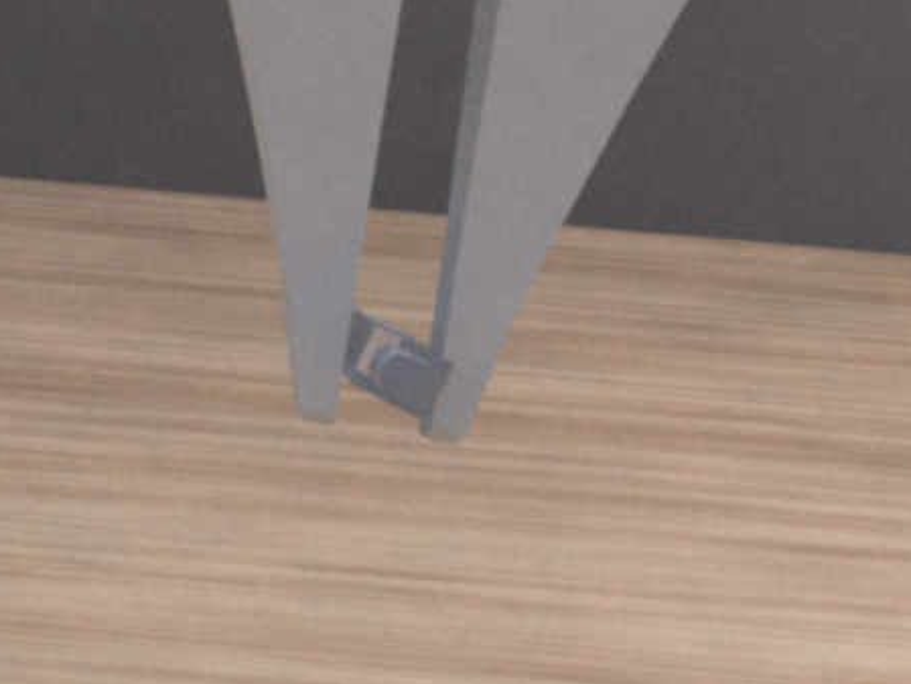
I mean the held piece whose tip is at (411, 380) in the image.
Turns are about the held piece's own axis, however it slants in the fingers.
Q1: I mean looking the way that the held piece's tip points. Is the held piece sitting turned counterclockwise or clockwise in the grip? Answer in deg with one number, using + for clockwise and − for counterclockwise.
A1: -18
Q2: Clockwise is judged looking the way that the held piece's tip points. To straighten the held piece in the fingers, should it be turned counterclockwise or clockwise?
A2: Clockwise
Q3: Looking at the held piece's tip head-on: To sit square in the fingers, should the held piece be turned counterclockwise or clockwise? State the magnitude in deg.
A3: Counterclockwise, 18°
